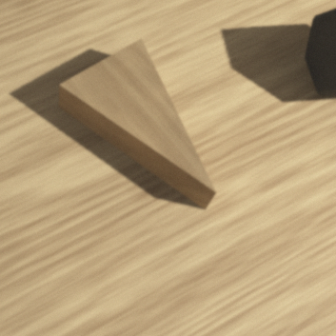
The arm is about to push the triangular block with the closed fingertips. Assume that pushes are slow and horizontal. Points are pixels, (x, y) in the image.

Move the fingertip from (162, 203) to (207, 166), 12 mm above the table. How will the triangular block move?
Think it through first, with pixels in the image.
In the image, it goes mostly right.
The center of mass is at (133, 112).
The push's line passes below the center of mass.
Pushing right, below the center of mass, turns it counterclockwise.
Answer: It slides, and turns counterclockwise by about 25° (seen from above).
